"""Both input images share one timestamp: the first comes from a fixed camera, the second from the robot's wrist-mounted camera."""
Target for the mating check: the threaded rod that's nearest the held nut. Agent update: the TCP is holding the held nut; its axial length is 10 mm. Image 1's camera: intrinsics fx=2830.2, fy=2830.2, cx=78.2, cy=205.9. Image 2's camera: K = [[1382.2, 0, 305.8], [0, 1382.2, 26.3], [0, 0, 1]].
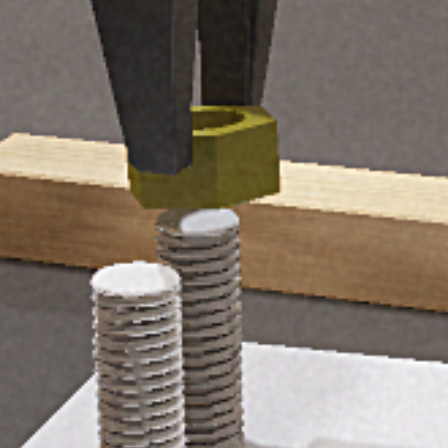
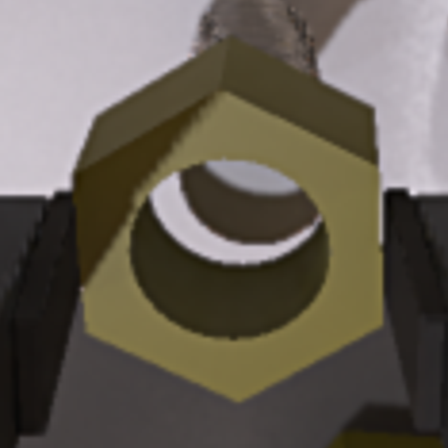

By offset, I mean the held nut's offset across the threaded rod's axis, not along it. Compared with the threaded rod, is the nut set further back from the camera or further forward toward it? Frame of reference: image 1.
Further back
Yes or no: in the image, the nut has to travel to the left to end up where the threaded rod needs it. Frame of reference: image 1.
Yes
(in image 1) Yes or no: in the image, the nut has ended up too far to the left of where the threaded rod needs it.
No
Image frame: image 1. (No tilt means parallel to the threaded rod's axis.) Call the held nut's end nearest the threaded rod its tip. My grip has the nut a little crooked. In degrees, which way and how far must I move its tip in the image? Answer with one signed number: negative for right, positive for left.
3°
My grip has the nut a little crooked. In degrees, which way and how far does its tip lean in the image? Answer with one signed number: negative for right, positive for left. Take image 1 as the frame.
-3°
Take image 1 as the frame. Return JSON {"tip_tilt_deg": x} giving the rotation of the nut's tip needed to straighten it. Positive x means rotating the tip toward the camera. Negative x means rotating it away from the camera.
{"tip_tilt_deg": -5}
